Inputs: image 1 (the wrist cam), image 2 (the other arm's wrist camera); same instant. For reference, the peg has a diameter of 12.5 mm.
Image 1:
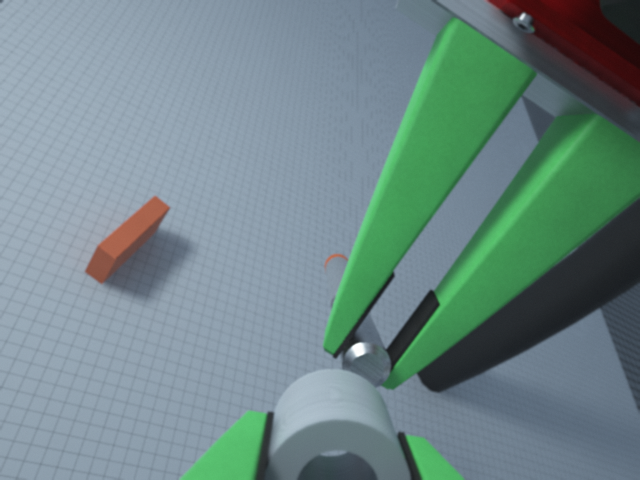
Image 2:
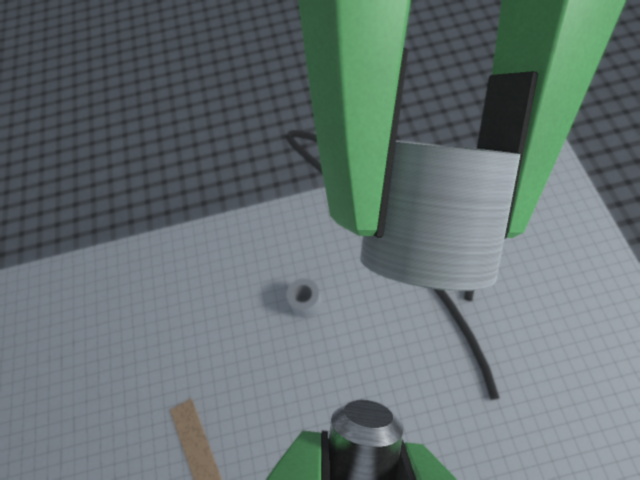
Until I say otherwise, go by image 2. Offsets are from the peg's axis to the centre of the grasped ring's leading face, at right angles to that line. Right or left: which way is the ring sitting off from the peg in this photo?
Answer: right
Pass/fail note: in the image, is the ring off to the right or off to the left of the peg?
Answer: Off to the right
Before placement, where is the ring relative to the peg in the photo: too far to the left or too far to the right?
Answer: It's too far to the right.
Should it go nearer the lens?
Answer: Yes
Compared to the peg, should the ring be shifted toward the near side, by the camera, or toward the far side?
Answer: Toward the near side, 8 mm.
